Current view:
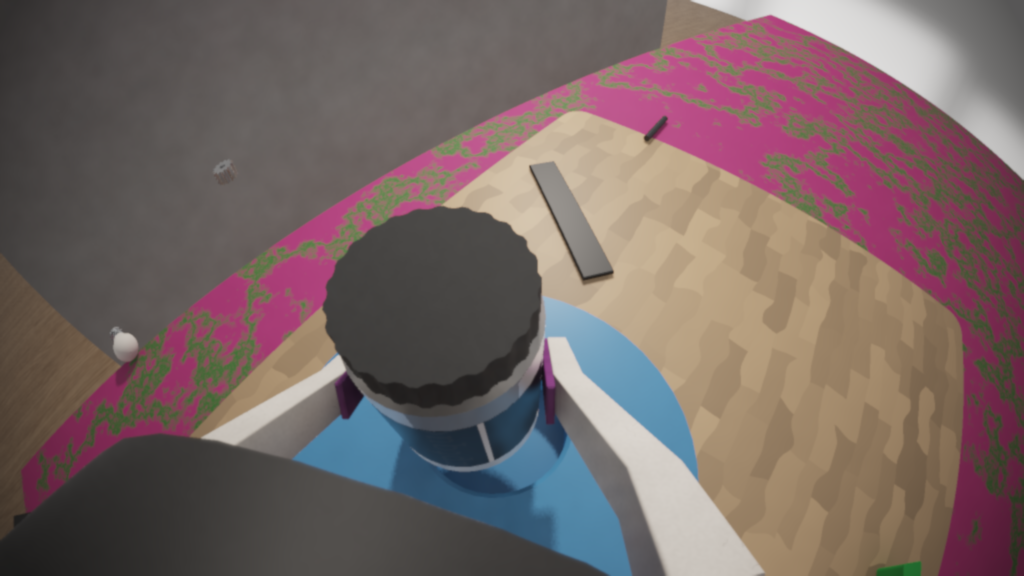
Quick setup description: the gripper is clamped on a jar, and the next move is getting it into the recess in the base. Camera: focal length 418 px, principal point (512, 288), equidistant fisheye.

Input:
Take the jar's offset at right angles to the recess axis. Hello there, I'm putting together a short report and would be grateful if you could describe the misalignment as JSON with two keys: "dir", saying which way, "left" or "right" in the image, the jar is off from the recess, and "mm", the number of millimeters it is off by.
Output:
{"dir": "left", "mm": 8.7}

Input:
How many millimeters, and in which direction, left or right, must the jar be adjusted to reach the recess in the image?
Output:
8.7 mm, right

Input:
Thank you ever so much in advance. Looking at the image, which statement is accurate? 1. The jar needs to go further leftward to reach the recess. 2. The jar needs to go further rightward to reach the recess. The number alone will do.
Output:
2

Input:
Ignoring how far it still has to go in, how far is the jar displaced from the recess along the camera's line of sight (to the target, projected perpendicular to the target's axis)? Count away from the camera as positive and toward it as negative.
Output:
+4.4 mm

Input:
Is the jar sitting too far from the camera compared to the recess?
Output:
Yes
